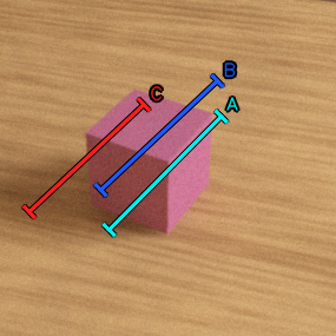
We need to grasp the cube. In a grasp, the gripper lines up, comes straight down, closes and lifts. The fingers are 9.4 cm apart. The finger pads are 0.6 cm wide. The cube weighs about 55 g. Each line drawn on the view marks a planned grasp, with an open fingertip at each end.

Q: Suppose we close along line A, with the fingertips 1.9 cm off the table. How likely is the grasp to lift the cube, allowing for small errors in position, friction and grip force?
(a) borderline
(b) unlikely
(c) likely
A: c
